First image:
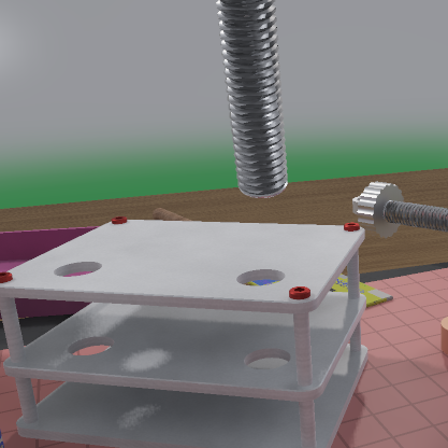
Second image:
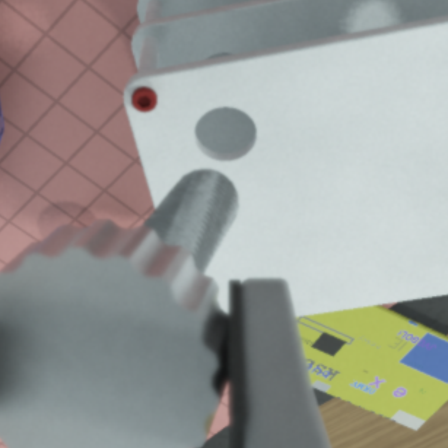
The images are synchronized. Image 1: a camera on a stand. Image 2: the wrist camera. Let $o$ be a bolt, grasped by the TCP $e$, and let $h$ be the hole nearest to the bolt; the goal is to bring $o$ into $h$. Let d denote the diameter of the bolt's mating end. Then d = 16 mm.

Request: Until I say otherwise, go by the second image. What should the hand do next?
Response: Swing the bolt's rear end 10° right and 19° away from the camera, pivoting on its tip. Shift the bolt 4.7 mm right and 1.8 mm away from the camera. Then guide it straight in.
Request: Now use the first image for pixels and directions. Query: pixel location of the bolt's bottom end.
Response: (263, 185)
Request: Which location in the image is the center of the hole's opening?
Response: (260, 277)
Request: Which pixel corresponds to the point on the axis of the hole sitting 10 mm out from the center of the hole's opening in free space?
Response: (258, 248)
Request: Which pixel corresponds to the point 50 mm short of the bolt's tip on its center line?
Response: (248, 29)
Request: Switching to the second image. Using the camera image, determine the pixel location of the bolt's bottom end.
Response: (206, 200)
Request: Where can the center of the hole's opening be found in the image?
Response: (225, 134)
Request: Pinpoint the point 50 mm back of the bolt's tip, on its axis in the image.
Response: (156, 273)
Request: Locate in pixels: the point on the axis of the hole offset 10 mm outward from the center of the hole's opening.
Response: (225, 155)
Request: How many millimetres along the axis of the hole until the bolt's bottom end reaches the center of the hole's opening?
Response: 32.1 mm
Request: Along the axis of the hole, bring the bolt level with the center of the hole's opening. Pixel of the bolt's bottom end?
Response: (207, 128)
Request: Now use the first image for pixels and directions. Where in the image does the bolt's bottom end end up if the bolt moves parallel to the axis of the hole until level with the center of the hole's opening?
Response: (270, 280)
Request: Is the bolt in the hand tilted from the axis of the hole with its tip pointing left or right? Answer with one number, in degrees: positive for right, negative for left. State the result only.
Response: +1
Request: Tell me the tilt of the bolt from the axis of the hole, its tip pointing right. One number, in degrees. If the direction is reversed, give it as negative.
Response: +1
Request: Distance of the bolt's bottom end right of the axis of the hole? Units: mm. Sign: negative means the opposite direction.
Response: +3.0
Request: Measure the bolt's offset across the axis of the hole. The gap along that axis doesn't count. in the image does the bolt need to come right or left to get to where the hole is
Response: left
